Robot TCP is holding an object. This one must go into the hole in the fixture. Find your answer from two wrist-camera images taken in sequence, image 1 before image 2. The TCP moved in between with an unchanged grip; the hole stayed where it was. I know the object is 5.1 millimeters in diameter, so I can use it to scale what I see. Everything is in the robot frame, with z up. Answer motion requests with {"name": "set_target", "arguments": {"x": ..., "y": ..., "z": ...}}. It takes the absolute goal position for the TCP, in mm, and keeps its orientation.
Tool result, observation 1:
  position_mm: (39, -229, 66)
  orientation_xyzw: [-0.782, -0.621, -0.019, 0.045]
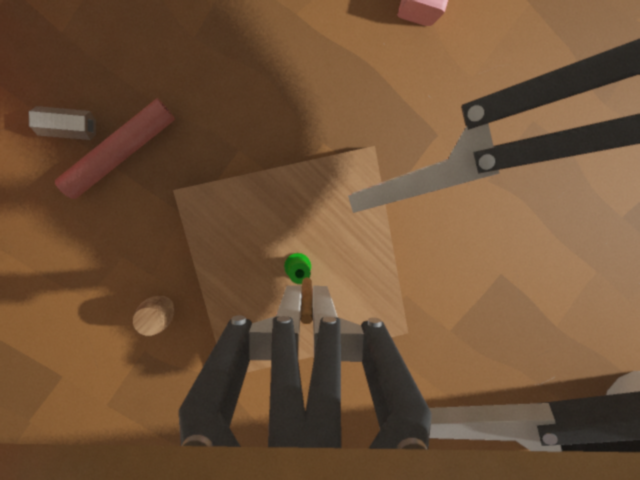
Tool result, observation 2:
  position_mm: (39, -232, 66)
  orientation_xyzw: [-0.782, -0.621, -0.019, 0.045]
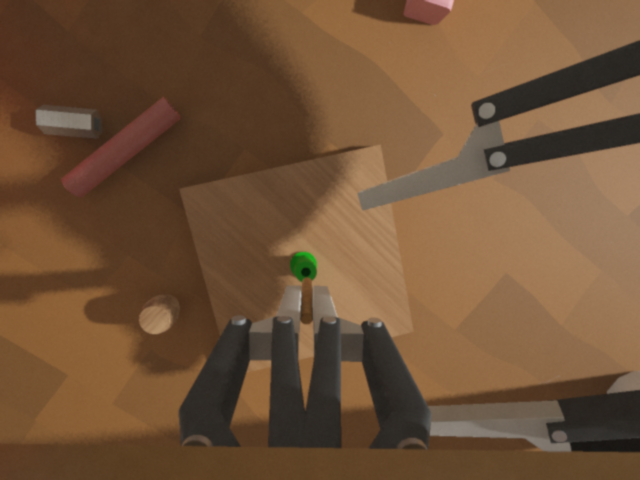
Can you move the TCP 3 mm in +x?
{"name": "set_target", "arguments": {"x": 42, "y": -232, "z": 66}}
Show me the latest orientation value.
[-0.782, -0.621, -0.019, 0.045]
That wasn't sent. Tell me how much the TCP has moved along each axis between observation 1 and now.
(0, -3, 0)
